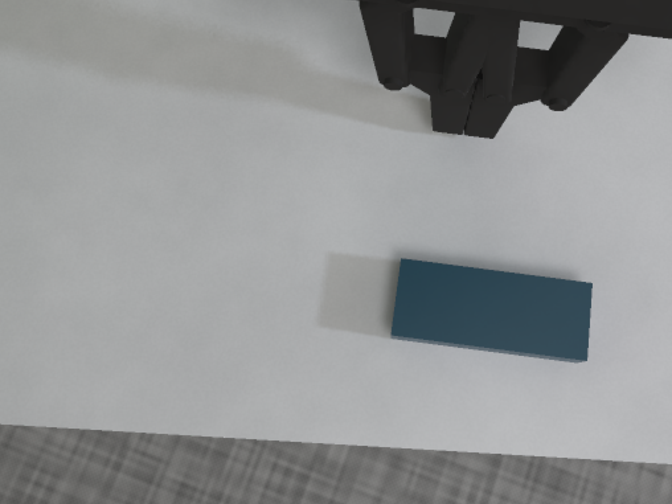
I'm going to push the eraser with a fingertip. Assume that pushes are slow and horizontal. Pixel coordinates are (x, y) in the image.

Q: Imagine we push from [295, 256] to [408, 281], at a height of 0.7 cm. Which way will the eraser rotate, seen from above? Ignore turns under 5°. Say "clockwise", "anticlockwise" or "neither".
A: neither
